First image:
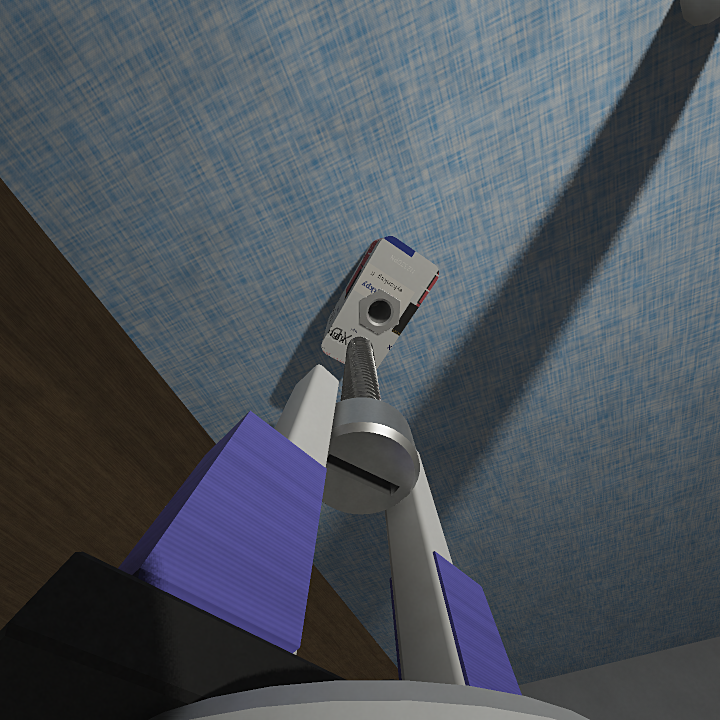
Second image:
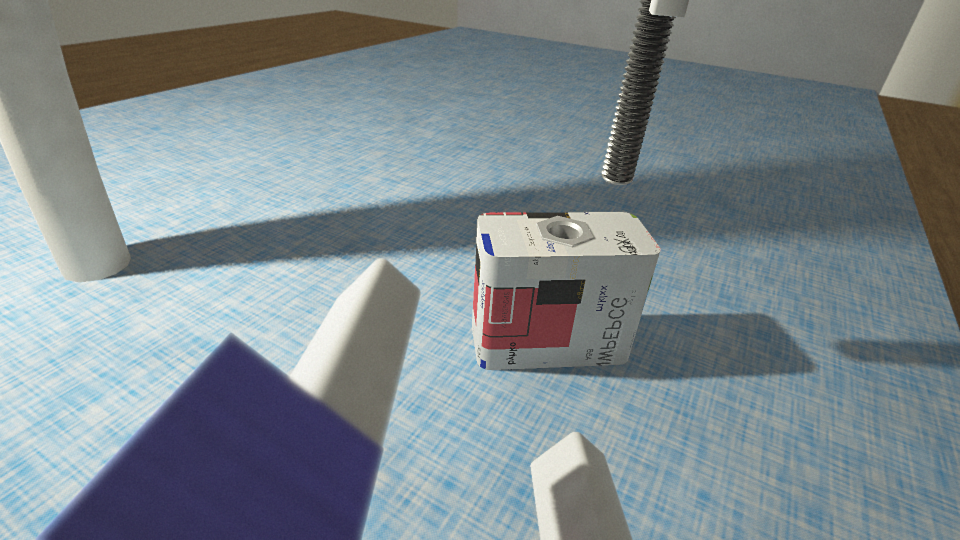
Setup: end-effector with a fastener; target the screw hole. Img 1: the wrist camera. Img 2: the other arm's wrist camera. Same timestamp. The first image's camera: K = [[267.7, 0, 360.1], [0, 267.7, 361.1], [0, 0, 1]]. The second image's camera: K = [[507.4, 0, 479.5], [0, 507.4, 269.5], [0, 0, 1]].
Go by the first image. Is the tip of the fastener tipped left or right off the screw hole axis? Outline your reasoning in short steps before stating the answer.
Tip at [360, 348]
50 mm back along its center line: [360, 375]
If it were straight, that would be at [363, 377]
The difference has a component of 2.7 px left
At about 1.7 px/mm, that's 2.7 / 1.7 = 1.6 mm
Its back end leans asin(1.6 / 50) = 2° that way, so its tip points right
Final answer: Right
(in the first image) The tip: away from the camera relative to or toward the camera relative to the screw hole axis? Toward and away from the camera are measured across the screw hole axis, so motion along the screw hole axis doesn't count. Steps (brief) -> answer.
The first image: tip at [360, 348], screw hole at [379, 312]
The second image: tip at [616, 178], screw hole at [564, 229]
Let g be the gap along the axis, d the offset away from the first image's camera, and s the offset to the right in the first image
s ≈ -23.6 mm
In the first image it looks 16.5 mm out along the axis: 0.24 g + 0.95 d + 0.2 s = 16.5
In the second image it looks 36.2 mm out along the axis: 0.88 g + 0.44 d + 0.19 s = 36.2
Solving: g = 40.1 mm, d = 12.2 mm
Final answer: Away
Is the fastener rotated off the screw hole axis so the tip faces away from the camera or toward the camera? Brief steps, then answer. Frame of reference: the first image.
Tip at [360, 348]
50 mm back along its center line: [360, 375]
If it were straight, that would be at [363, 377]
The difference has a component of 2.4 px toward the camera
At about 1.54 px/mm, that's 2.4 / 1.54 = 1.6 mm
Its back end leans asin(1.6 / 50) = 2° that way, so its tip points away from the camera
Final answer: Away
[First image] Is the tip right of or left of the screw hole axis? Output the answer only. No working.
Left
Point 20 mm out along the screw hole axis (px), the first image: [382, 317]
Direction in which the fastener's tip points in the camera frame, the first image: [-0.01, -0.37, 0.93]
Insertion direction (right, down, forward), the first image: [-0.05, -0.39, 0.92]
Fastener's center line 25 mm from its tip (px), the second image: [626, 139]
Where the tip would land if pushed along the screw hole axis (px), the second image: [604, 234]
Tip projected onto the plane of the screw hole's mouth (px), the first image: [358, 332]
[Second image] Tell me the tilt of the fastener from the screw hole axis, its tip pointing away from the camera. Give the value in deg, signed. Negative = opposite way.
2
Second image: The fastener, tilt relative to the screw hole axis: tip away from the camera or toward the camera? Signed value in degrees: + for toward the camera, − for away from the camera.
-2
